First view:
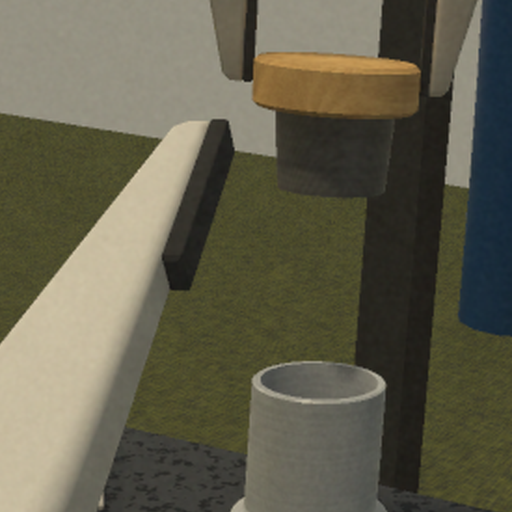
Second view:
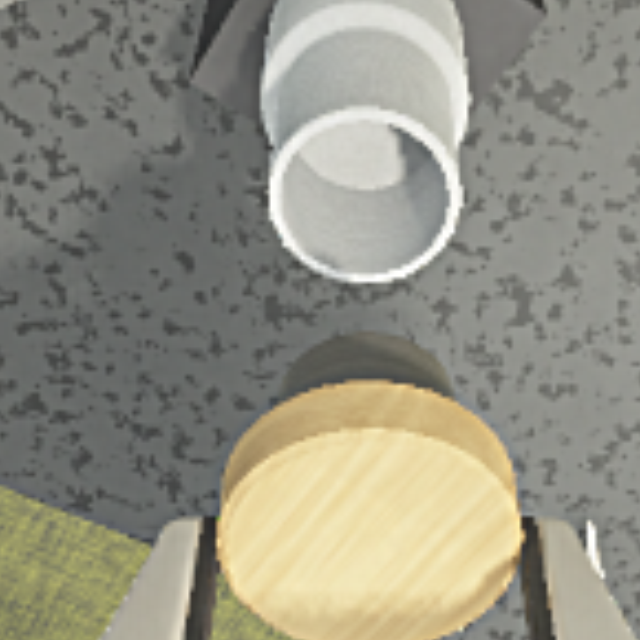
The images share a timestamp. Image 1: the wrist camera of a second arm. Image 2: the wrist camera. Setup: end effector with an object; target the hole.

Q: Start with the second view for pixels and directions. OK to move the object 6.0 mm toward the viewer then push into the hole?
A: Yes. It's already straight, so go ahead.
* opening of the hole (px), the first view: (319, 380)
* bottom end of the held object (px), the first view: (331, 187)
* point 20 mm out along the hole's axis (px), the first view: (326, 288)
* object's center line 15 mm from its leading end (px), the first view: (335, 117)
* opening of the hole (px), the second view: (364, 201)
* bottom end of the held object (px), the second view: (366, 406)
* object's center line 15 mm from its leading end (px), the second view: (368, 484)
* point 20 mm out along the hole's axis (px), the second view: (364, 277)
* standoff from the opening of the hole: 40.1 mm
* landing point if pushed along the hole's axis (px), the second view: (367, 238)
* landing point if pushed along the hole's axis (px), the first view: (317, 371)
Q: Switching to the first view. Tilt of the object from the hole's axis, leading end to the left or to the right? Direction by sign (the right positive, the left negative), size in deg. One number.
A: 1
